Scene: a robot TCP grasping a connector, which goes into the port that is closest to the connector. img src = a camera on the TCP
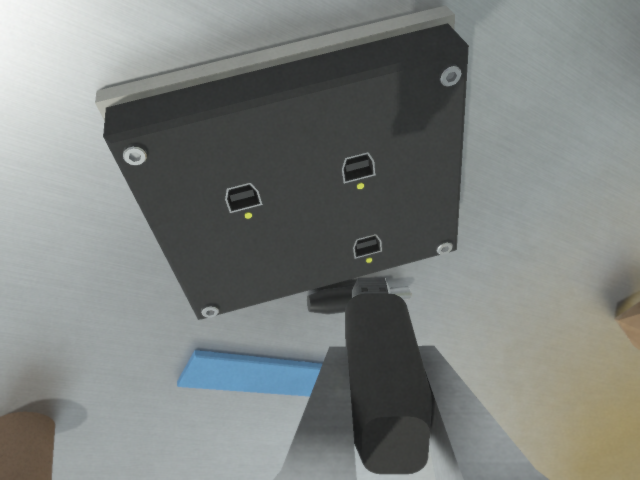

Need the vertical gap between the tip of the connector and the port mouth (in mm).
45.5 mm
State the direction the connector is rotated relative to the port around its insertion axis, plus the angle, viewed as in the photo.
clockwise, 10°
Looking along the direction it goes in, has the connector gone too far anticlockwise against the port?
No
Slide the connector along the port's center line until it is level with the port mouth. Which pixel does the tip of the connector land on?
[322, 164]
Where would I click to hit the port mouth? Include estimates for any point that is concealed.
[358, 167]
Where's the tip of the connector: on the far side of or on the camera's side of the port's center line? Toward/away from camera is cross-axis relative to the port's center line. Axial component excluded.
Camera's side
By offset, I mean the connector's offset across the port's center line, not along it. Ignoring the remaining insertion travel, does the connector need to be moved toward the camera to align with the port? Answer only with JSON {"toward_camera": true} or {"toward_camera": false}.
{"toward_camera": false}
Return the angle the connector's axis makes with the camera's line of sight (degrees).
28°
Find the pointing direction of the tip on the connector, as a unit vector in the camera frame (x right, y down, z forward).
[0.01, -0.38, 0.93]
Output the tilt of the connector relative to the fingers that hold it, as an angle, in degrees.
0°
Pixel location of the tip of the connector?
[371, 292]
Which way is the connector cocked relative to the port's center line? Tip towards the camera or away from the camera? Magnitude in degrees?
Away, 26°
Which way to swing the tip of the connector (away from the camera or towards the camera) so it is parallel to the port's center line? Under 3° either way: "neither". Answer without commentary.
Towards
